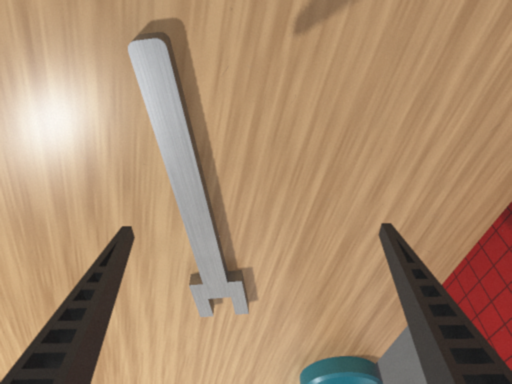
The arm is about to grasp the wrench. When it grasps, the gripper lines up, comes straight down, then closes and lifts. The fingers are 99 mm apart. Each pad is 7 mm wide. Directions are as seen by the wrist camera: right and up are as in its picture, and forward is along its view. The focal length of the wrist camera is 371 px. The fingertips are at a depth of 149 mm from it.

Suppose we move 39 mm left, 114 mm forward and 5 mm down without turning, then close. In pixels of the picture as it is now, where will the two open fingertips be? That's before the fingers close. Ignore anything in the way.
[131, 221] and [271, 220]

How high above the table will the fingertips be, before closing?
5 mm

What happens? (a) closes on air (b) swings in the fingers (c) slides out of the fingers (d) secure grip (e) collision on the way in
d

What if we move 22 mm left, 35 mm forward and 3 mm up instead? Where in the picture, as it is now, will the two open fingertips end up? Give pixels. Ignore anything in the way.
[111, 218] and [311, 216]

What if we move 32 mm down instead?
[133, 311] and [379, 309]

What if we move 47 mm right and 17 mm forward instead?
[251, 227] and [472, 225]

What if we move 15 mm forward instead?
[144, 228] and [368, 225]

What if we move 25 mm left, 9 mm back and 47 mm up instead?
[57, 110] and [320, 107]

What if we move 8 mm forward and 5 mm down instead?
[139, 242] and [373, 239]
